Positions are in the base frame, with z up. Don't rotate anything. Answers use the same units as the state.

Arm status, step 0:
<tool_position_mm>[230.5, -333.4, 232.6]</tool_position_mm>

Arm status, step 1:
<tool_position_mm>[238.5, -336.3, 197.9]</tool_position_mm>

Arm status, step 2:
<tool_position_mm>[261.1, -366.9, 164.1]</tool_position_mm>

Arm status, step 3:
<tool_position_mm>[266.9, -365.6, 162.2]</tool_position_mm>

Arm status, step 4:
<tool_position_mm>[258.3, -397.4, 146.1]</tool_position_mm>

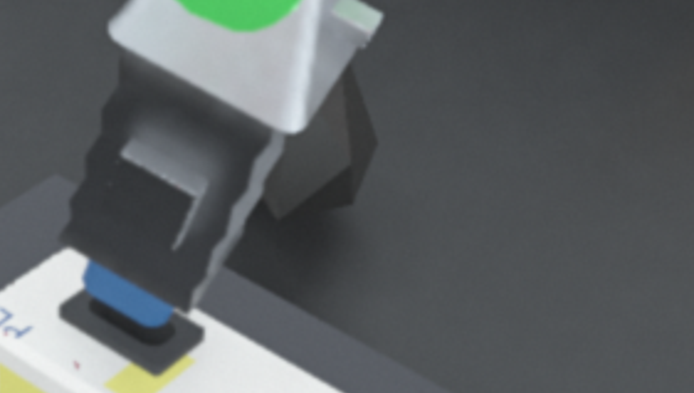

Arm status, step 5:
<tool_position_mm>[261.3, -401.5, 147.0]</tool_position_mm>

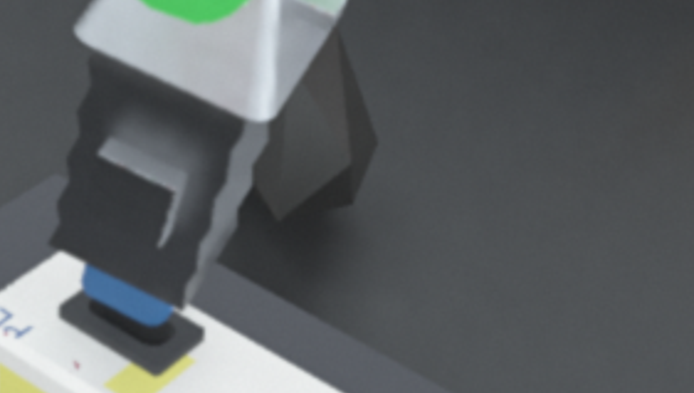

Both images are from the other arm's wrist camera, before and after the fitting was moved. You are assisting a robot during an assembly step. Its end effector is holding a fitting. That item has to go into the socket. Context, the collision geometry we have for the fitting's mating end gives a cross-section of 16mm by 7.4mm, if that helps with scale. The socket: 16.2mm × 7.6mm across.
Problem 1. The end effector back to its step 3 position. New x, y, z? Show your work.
Now at [261.3, -401.5, 147.0]
Move by [5.6, 35.9, 15.2]
x: 261.3 + 5.6 = 266.9
y: -401.5 + 35.9 = -365.6
z: 147.0 + 15.2 = 162.2
=> [266.9, -365.6, 162.2]
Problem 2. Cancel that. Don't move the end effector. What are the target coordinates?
[261.3, -401.5, 147.0]
